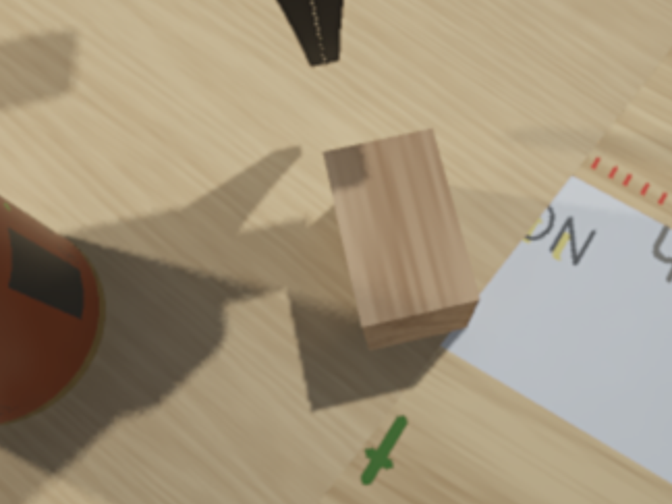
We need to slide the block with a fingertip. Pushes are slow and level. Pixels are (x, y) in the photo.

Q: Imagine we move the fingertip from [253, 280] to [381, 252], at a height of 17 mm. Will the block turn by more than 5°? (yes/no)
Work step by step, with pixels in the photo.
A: In the photo, it goes mostly right.
The center of mass is at [399, 245].
The push's line passes through the center of mass.
Pushing right, through the center of mass, slides it with almost no turn.
Answer: no
